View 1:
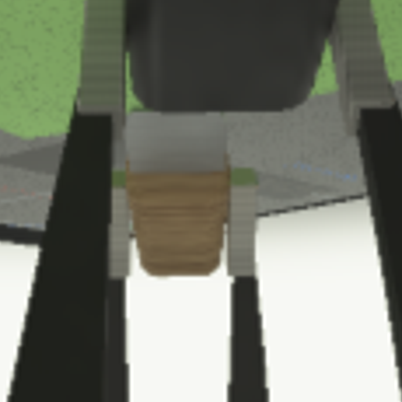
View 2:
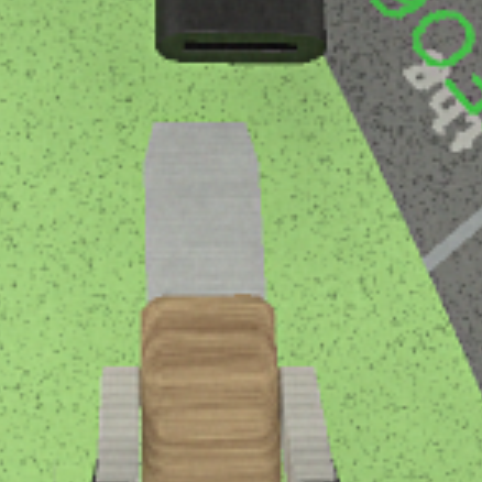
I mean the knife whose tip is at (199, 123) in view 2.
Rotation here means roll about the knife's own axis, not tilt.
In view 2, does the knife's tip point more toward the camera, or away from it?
Away

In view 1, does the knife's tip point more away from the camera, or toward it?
Toward
